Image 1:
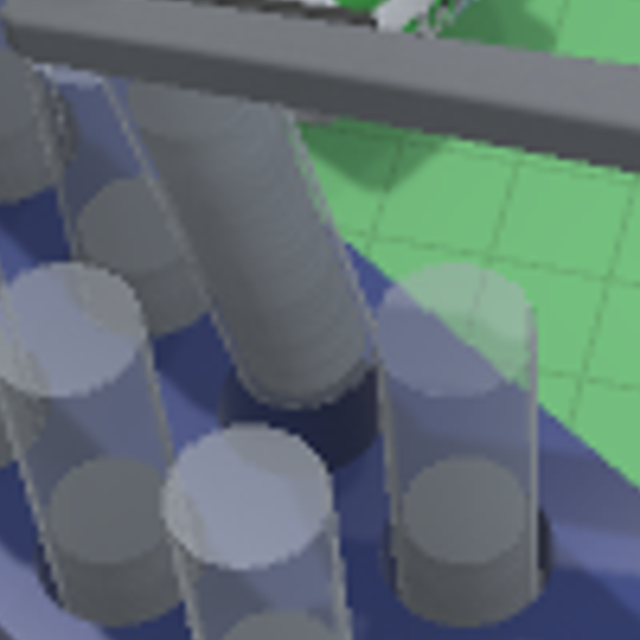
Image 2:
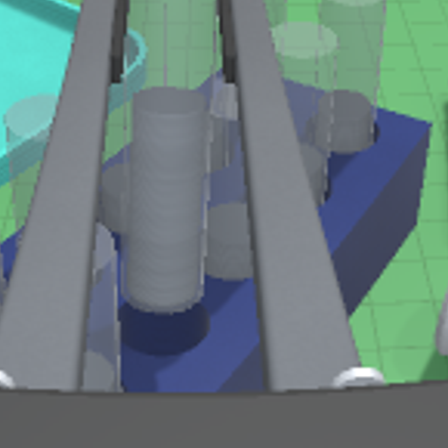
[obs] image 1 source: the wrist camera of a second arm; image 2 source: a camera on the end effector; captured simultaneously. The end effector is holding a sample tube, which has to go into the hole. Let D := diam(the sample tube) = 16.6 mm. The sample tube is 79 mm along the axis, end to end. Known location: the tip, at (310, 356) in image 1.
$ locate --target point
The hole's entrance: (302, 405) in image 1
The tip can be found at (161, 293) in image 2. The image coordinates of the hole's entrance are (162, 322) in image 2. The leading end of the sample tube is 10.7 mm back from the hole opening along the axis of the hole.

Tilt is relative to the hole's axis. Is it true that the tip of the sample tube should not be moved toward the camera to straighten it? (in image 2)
Yes

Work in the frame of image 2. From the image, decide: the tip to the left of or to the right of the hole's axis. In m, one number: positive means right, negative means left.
0.000

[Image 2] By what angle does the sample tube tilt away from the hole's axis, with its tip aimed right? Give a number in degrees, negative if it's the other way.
-2.2

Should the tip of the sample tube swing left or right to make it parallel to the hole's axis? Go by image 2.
right
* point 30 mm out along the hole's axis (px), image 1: (279, 251)

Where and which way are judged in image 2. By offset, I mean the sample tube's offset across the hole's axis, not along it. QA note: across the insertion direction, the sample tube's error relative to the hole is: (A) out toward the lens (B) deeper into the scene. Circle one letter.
A

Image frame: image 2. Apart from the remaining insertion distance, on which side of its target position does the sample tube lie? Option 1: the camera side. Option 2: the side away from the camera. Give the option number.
1
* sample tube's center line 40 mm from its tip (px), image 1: (206, 114)
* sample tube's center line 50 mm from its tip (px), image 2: (170, 72)
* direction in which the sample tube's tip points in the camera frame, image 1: [0.21, 0.52, 0.83]
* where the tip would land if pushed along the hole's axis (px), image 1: (317, 408)
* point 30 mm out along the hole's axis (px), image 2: (161, 219)
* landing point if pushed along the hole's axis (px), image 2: (161, 328)

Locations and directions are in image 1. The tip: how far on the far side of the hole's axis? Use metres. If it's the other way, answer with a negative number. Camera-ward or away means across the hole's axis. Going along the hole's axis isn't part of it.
-0.001

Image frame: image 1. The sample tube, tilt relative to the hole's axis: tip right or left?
right

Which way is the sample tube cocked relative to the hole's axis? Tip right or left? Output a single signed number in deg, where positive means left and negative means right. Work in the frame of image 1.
-10.4
